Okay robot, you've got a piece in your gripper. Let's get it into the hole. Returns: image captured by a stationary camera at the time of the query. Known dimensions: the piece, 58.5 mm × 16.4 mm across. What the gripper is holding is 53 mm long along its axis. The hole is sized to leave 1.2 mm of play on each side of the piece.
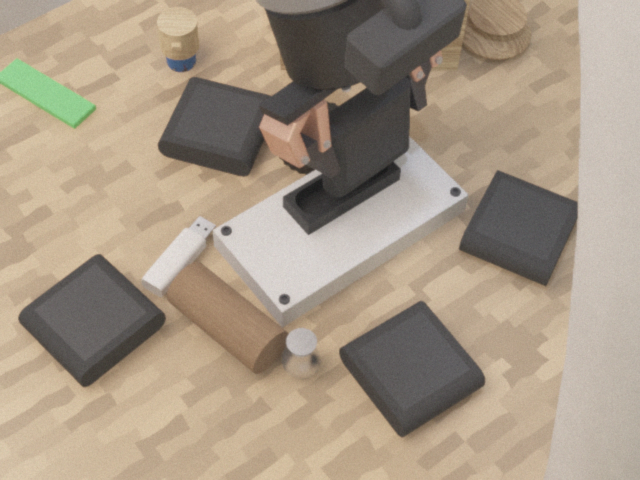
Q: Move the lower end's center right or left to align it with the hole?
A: left
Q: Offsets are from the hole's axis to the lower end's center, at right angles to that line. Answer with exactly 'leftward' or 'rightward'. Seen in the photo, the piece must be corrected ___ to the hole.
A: leftward
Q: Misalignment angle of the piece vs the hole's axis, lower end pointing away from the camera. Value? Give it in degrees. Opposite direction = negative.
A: 0
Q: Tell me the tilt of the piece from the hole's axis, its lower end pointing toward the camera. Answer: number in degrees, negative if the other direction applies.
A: 0
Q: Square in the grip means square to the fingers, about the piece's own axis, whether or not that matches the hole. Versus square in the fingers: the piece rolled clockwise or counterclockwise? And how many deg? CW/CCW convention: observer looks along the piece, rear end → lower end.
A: 3 degrees clockwise
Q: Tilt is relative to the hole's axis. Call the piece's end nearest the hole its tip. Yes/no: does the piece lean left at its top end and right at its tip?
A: yes
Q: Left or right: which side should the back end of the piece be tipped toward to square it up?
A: Right
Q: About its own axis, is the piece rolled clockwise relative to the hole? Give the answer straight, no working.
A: no
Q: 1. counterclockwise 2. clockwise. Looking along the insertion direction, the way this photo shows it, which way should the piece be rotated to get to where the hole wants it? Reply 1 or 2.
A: 2
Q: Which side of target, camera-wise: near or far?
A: Far.
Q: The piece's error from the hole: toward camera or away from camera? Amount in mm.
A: Away from camera, 12.0 mm.
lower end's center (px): (366, 165)
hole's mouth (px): (342, 182)
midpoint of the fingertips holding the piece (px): (367, 134)
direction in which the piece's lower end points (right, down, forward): [0.06, 0.57, 0.82]
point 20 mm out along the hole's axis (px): (344, 160)
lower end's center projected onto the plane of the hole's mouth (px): (366, 167)
